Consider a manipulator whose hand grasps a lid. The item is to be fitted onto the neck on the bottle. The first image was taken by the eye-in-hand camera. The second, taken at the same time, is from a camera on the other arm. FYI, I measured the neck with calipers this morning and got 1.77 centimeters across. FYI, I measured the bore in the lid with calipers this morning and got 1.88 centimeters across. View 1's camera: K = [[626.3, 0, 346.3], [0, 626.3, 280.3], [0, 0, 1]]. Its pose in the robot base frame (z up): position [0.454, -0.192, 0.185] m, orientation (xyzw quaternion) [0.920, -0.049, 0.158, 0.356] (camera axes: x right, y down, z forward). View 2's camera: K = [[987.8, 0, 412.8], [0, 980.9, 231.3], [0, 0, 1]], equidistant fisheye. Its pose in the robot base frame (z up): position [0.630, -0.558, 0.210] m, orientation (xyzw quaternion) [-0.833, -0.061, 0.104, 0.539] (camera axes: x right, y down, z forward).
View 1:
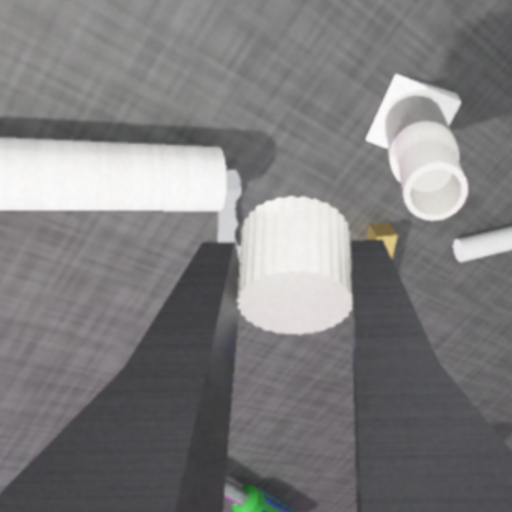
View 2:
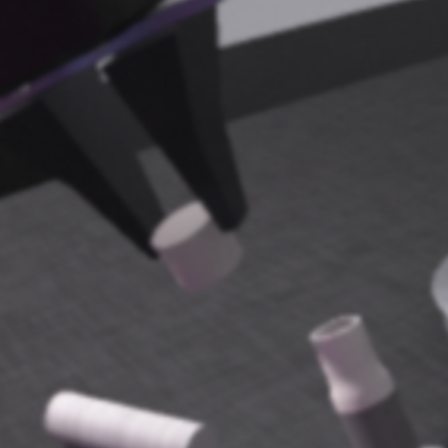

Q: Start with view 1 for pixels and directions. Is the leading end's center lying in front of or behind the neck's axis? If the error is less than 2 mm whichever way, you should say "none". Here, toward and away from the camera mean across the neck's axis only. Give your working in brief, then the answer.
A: View 1: leading end at (295, 233), neck at (435, 192)
View 2: leading end at (211, 267), neck at (334, 327)
Let g be the gap along the axis, d the offset away from view 1's camera, and s the offset to the right in view 1
s ≈ -36.2 mm
In view 1 it looks -1.4 mm out along the axis: 0.48 g + 0.86 d + 0.19 s = -1.4
In view 2 it looks 35.6 mm out along the axis: 0.97 g - 0.24 d - 0.08 s = 35.6
Solving: g = 31.0 mm, d = -10.9 mm
=> in front
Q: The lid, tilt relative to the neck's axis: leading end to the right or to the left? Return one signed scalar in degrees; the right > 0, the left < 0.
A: 2
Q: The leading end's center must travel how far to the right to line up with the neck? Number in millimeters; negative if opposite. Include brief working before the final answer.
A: Leading end at (295, 233), neck at (435, 192)
Gap along the axis ≈ 31.1 mm
Pushed straight on, it lands at (300, 174)
Its miss has a component of 132.2 px to the left
Scale that way ≈ 3.65 px/mm
Offset = 132.2 / 3.65 = 36.2 mm
=> 36.2
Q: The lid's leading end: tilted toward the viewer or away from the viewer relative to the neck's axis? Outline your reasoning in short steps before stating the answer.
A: If it were straight, the lid would be seen about 31° from end-on
It's seen about 50° from end-on
Its tail end leans 50 - 31 = 19° away from the viewer, so its leading end points toward the viewer
=> toward
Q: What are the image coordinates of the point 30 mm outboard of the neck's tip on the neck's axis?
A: (454, 250)
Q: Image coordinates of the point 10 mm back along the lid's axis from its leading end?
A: (295, 268)
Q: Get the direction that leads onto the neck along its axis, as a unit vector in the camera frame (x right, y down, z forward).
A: [-0.03, -0.57, 0.82]
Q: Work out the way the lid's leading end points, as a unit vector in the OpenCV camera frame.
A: [-0.04, -0.81, 0.58]
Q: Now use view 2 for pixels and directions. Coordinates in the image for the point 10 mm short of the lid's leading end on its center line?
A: (197, 245)
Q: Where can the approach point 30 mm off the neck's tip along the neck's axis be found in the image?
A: (299, 245)
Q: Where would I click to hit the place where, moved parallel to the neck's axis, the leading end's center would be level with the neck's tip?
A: (247, 347)
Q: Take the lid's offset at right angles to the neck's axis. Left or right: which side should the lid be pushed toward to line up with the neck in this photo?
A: right
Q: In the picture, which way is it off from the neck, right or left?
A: left
